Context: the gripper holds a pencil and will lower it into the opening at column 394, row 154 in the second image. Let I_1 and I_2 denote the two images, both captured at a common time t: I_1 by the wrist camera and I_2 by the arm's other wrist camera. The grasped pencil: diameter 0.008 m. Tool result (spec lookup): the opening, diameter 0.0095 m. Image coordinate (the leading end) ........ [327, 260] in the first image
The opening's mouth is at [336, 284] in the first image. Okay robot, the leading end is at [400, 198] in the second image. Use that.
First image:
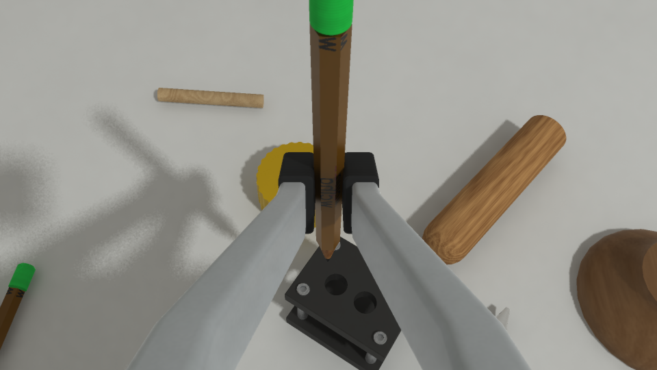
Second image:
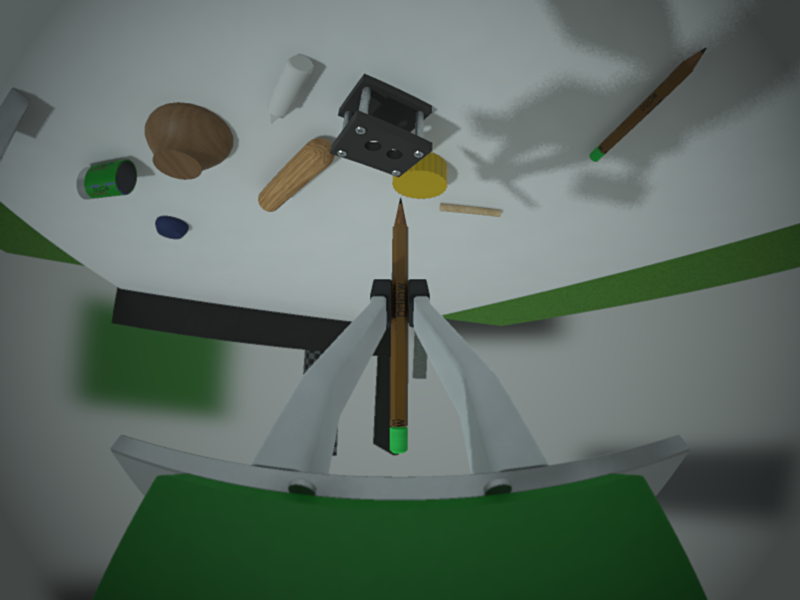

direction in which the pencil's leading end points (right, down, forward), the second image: [0.01, -0.98, 0.21]
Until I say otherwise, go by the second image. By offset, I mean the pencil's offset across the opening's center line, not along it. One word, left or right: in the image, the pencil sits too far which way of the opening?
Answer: right
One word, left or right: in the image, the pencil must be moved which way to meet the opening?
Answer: left
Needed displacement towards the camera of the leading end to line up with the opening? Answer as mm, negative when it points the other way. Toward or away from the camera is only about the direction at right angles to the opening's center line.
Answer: -2.9
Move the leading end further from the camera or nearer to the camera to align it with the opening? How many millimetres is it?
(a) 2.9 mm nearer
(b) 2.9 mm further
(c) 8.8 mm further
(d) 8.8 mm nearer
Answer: b
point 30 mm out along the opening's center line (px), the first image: [341, 254]
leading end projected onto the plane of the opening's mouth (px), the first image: [324, 290]
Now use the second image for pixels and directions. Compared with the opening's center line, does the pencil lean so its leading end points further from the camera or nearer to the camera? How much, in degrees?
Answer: 0 degrees
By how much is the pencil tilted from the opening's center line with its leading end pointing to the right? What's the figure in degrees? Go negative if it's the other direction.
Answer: -2
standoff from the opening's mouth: 30.7 mm
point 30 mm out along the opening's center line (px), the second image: [391, 198]
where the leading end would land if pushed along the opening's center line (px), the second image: [403, 152]
